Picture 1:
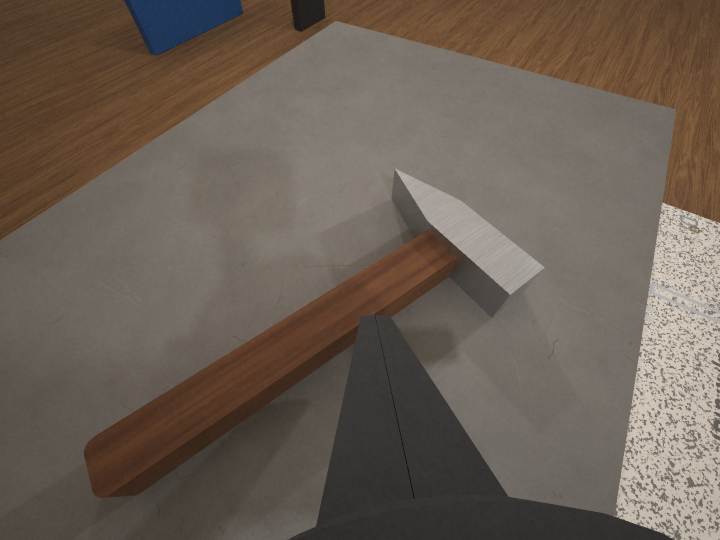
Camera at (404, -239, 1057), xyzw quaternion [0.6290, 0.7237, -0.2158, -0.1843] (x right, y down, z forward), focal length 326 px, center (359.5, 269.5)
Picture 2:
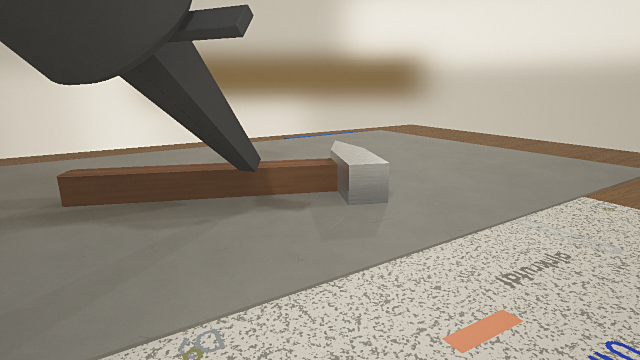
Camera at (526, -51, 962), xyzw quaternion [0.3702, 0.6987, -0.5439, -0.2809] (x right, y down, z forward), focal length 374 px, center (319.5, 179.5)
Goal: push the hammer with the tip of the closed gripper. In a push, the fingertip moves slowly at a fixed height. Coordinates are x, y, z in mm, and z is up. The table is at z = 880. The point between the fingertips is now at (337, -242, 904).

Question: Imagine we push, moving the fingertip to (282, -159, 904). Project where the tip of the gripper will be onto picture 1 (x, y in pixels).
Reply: (530, 255)

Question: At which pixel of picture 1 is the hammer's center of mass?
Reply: (445, 252)

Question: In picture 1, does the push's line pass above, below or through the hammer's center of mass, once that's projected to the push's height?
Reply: Below it

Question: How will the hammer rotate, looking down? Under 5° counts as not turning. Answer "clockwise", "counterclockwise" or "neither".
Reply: counterclockwise

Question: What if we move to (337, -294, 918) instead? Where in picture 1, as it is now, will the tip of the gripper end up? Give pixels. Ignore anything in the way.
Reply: (269, 298)

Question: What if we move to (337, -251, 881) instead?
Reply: (357, 338)

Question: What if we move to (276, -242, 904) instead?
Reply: (386, 231)

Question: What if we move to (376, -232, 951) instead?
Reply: (395, 383)

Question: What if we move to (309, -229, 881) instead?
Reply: (400, 301)
